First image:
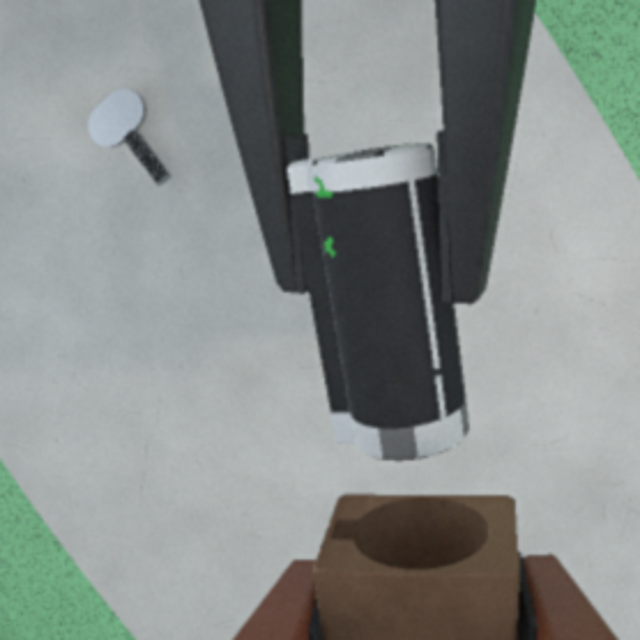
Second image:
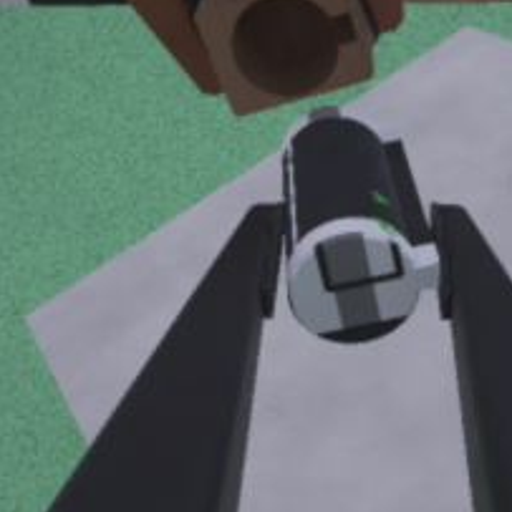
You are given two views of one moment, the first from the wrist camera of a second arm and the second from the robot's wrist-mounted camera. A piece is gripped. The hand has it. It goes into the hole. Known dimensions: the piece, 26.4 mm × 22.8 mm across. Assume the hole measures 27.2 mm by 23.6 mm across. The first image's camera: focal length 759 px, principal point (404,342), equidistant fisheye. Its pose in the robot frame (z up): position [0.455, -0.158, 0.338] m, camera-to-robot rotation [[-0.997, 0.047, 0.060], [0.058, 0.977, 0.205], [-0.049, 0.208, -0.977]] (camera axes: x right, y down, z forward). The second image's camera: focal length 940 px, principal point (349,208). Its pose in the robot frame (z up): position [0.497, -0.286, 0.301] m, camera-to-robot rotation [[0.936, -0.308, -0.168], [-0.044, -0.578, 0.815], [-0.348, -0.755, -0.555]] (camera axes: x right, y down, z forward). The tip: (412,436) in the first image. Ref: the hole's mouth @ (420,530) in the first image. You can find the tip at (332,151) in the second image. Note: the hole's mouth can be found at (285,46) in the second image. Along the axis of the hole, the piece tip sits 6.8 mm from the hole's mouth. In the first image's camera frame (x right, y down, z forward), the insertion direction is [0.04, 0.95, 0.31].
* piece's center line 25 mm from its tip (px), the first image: (394,315)
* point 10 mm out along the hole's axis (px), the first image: (418,480)
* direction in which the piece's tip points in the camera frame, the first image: [0.14, 0.95, 0.29]
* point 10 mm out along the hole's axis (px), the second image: (281,63)
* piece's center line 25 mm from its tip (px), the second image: (341,205)
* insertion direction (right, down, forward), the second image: [0.01, -0.50, 0.87]
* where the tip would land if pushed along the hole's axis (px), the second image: (333,138)
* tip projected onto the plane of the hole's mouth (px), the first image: (414,466)
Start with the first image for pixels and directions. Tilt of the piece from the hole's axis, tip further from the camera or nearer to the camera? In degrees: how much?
1° nearer
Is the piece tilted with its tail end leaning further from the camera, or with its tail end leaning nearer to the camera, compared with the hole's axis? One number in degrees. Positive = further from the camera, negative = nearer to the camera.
+1
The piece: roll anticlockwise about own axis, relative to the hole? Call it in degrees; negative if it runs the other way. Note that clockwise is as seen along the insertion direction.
-6
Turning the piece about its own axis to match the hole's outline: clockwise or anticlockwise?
anticlockwise
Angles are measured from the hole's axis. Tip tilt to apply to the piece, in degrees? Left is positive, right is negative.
+5°
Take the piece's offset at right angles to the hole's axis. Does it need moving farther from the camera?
No.
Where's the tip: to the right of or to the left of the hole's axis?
left
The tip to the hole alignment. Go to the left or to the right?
right
